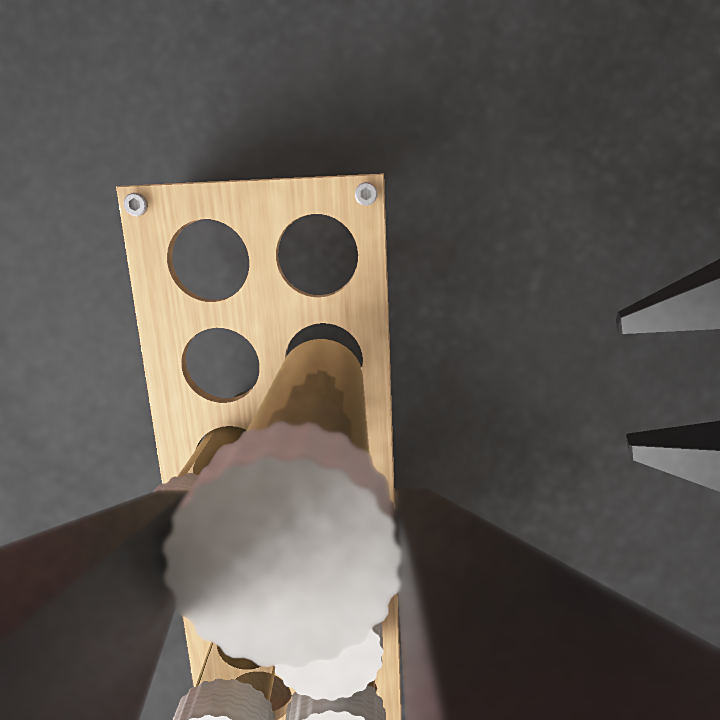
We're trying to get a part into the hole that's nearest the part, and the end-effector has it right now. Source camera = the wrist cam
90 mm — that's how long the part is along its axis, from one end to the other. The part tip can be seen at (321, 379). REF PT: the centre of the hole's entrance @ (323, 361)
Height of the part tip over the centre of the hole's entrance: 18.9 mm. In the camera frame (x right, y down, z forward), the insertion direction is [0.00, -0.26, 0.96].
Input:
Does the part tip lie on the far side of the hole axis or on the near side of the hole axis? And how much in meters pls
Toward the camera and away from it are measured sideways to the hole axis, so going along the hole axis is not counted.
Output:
near side, 0.0002 m
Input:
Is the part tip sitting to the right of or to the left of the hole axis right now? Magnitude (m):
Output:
right, 0.0006 m
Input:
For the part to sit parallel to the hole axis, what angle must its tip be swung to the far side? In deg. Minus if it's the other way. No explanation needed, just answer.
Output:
-2
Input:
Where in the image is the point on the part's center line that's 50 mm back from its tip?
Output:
(308, 445)
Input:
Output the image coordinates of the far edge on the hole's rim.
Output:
(315, 397)
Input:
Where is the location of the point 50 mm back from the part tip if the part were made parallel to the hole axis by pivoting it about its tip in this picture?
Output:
(303, 454)
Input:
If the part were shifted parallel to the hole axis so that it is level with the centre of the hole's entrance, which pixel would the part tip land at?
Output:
(325, 361)
